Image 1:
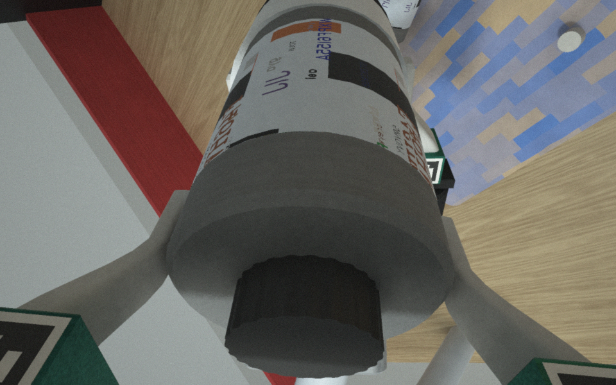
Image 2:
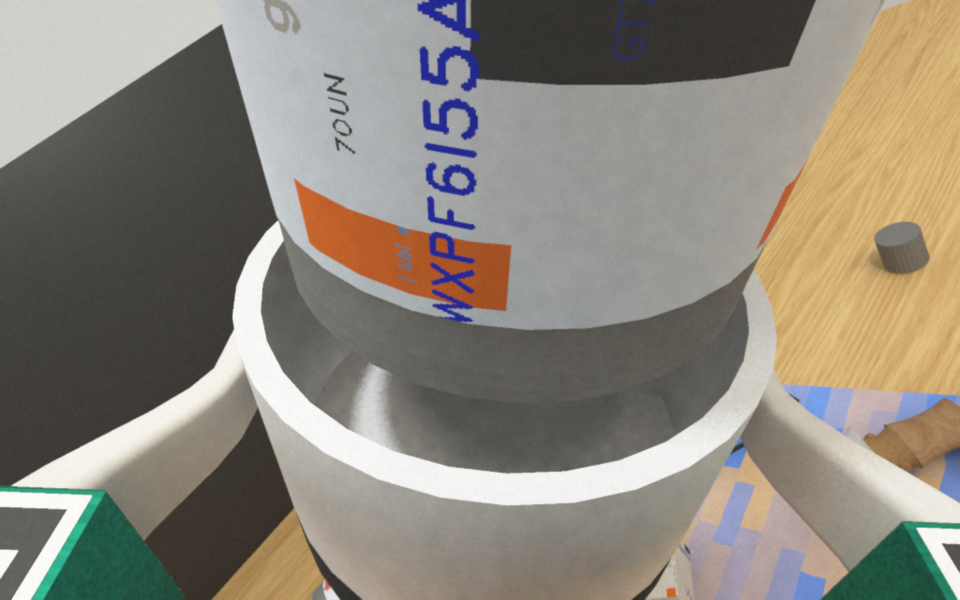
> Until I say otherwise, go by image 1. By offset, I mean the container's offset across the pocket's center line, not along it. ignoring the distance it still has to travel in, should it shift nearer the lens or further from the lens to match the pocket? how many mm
further from the lens, 5.7 mm
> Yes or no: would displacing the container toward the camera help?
No
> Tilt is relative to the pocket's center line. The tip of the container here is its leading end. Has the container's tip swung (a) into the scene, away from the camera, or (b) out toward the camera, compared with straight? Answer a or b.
b
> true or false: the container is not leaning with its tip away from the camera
true
